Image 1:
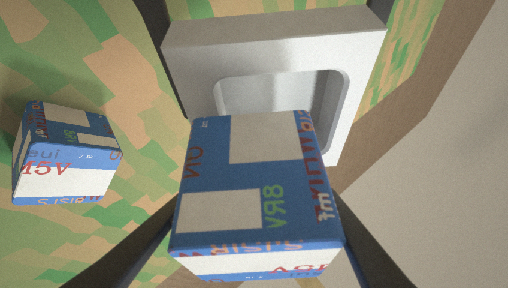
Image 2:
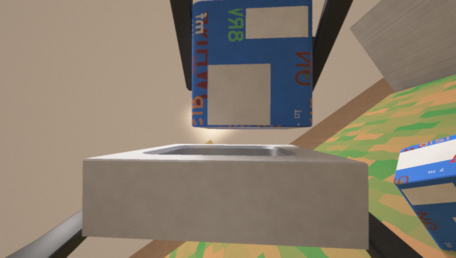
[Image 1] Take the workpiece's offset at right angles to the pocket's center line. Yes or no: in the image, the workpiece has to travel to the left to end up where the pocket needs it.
No
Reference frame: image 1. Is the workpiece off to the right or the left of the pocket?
It's off to the left.
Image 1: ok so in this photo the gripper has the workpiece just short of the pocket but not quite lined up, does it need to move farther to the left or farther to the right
farther to the right
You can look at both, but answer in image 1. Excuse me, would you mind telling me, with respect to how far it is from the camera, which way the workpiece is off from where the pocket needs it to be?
Too far from the camera
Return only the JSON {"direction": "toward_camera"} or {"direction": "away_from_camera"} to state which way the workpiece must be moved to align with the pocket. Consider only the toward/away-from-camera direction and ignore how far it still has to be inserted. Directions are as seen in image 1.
{"direction": "toward_camera"}
